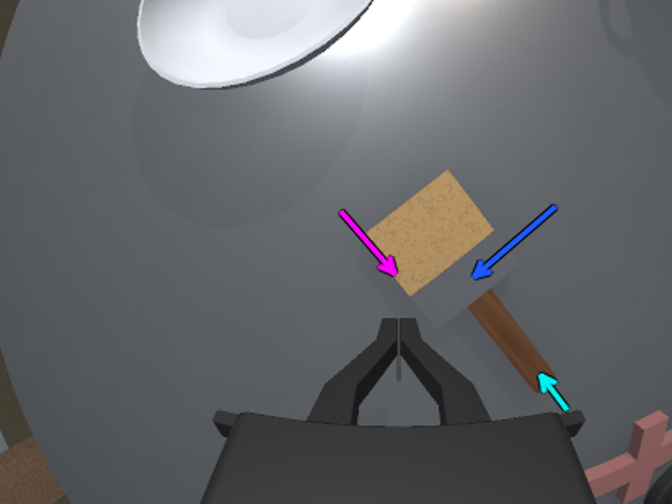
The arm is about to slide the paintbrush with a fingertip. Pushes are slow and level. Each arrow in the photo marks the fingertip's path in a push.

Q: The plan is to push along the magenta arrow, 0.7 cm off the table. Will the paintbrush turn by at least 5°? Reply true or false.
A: true
